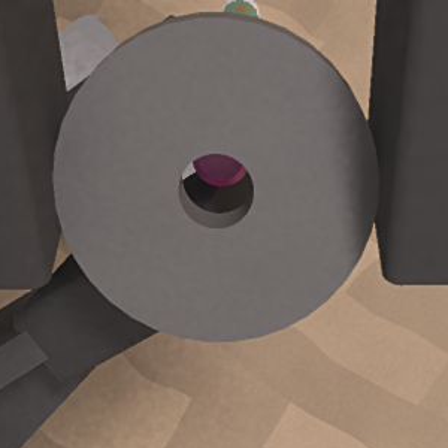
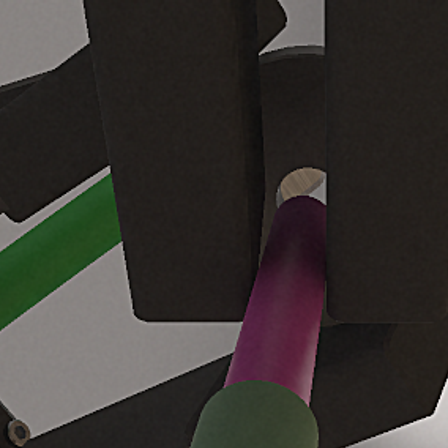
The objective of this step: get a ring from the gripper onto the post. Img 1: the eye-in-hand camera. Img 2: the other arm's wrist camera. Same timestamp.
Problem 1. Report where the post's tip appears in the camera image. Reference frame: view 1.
(220,158)

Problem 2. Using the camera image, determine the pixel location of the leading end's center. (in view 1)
(218,177)

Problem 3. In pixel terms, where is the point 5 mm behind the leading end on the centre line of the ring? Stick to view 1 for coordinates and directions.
(216,191)

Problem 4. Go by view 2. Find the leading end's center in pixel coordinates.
(308,200)

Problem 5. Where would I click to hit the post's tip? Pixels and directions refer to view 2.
(303,222)

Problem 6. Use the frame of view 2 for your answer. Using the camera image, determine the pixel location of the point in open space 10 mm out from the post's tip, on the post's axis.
(309,195)

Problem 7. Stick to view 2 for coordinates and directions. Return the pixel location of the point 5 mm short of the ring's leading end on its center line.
(311,187)

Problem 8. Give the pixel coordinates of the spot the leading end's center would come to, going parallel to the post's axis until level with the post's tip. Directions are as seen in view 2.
(303,222)

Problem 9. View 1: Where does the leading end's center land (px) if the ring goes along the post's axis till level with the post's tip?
(220,159)

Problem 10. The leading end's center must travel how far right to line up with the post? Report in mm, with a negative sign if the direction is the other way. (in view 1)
0

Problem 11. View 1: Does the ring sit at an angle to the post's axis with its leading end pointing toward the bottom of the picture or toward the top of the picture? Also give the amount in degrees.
0 deg

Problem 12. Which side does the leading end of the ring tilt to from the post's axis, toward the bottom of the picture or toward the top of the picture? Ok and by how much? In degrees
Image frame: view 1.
0 deg
